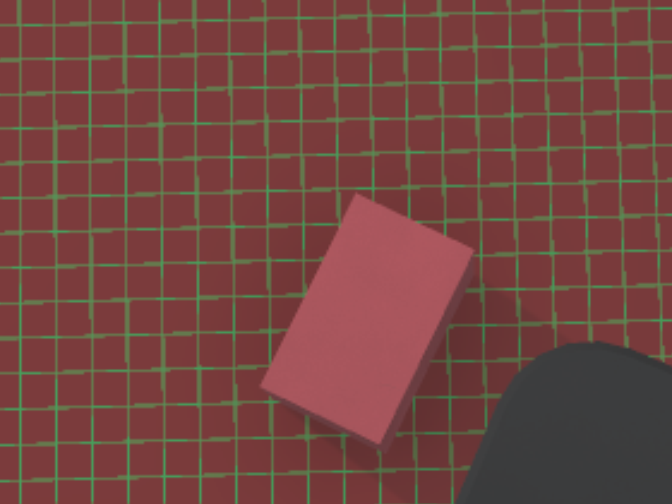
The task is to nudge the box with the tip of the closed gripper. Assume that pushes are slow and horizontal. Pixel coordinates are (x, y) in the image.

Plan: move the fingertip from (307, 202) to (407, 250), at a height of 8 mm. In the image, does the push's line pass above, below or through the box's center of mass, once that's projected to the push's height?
Above it

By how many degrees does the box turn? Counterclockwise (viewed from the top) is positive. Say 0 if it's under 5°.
-16
